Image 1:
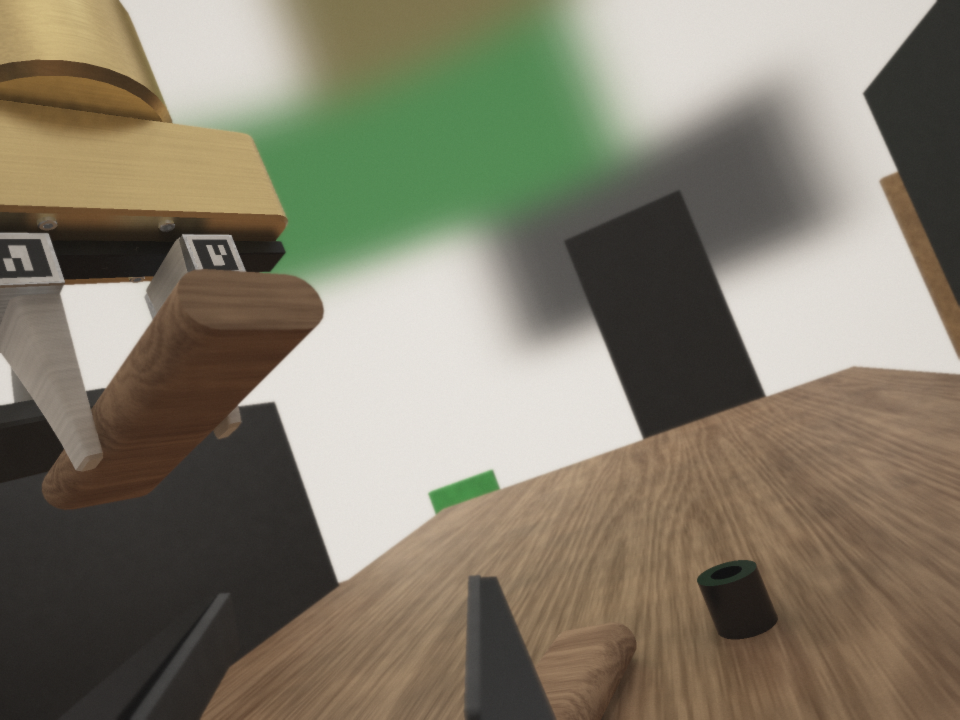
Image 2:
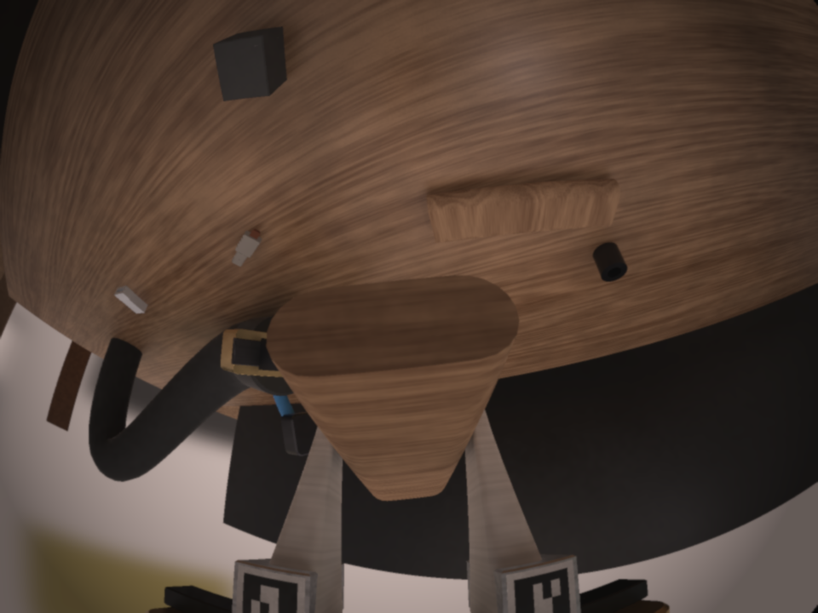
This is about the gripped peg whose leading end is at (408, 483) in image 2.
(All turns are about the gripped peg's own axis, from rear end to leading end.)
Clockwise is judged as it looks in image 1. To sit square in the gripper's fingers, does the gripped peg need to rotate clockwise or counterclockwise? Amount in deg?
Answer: Counterclockwise, 5.4°
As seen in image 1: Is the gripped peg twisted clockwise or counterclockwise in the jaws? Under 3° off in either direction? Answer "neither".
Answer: Clockwise
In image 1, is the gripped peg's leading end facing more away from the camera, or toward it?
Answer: Toward
